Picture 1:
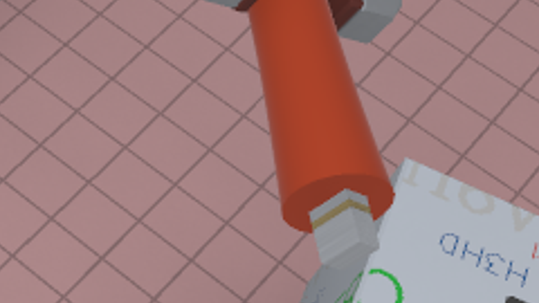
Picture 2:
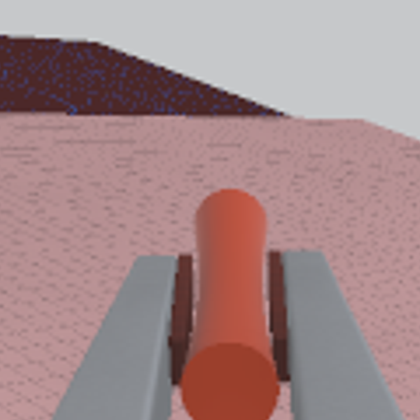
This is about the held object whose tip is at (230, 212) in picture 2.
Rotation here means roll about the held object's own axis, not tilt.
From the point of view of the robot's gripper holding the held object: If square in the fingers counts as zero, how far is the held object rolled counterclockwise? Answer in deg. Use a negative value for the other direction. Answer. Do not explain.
9

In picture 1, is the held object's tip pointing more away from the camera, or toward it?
Toward

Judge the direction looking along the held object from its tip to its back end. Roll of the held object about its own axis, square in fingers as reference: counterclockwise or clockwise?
Clockwise
